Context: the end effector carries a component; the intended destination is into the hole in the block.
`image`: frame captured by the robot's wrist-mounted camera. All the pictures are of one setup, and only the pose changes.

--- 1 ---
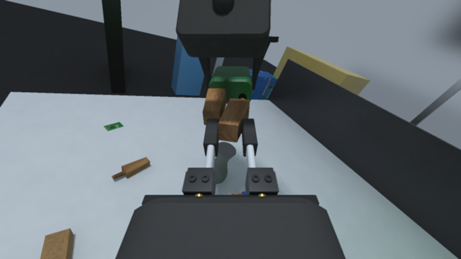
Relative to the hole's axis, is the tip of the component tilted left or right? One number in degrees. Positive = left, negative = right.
-10
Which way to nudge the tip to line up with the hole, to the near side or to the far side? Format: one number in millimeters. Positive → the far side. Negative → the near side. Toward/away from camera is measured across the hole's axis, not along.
-1.5
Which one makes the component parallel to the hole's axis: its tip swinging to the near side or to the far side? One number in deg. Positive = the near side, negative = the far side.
+5
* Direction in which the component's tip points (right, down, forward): [0.23, -0.50, 0.84]

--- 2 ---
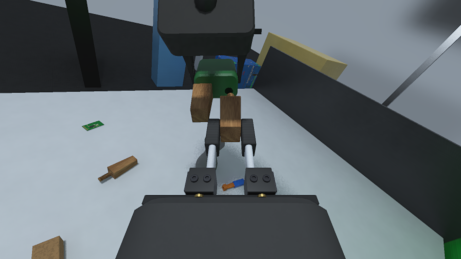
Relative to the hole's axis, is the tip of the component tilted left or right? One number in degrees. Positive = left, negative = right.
-3
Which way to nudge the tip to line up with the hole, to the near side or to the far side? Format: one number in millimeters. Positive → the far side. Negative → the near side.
-0.8
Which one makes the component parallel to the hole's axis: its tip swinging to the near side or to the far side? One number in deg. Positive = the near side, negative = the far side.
+3
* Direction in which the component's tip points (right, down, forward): [0.00, -0.60, 0.80]

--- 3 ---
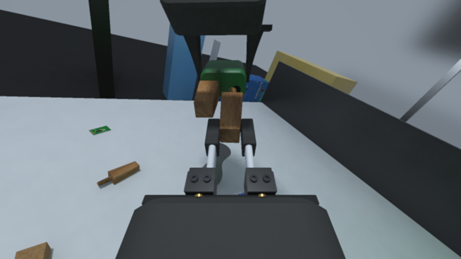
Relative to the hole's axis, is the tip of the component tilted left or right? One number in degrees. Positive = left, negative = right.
-3
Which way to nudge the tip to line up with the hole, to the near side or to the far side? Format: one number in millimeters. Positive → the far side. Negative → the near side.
+0.4
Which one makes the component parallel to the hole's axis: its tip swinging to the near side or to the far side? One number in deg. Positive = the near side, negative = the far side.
-10
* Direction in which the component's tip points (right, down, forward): [0.04, -0.69, 0.72]

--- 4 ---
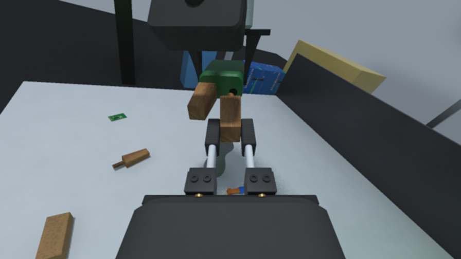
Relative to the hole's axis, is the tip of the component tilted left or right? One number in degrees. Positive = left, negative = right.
+6
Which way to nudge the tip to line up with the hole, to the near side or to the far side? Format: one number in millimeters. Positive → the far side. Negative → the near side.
-2.3
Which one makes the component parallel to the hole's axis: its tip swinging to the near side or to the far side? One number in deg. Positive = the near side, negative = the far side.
+2
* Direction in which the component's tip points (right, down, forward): [0.00, -0.60, 0.80]

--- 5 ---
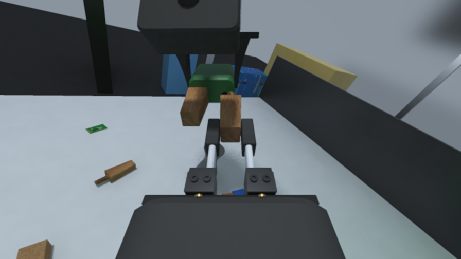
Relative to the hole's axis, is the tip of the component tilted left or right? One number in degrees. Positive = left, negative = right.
0
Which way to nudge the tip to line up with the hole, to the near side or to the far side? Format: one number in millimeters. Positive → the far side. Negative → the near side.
+2.6
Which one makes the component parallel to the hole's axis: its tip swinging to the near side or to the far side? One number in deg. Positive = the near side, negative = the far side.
-2
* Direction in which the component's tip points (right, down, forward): [0.01, -0.62, 0.78]

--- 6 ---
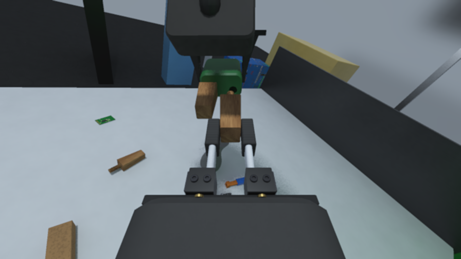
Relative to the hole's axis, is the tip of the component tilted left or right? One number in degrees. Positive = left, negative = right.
0
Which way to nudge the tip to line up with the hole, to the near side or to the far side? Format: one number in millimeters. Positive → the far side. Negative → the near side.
+4.7
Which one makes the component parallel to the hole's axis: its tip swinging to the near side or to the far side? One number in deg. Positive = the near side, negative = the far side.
0
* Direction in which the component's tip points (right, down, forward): [0.00, -0.63, 0.77]

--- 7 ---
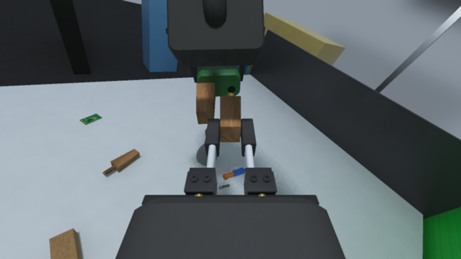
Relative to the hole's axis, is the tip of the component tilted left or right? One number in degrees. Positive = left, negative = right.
-4
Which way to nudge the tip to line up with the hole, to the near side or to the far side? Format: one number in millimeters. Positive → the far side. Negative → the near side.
+0.6
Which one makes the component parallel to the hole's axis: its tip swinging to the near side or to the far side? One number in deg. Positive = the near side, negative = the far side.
+9
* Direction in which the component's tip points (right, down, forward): [0.00, -0.60, 0.80]

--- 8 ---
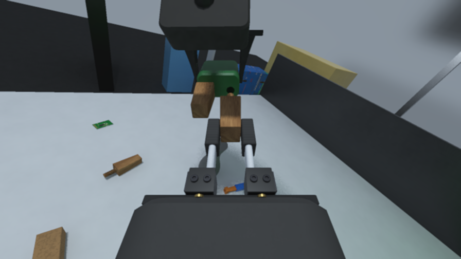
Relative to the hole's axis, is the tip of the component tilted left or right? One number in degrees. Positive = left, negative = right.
0
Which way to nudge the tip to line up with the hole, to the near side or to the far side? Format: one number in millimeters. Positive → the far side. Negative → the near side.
0.0
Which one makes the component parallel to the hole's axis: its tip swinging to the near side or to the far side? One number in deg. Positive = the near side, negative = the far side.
0
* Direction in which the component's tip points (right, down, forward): [0.00, -0.60, 0.80]
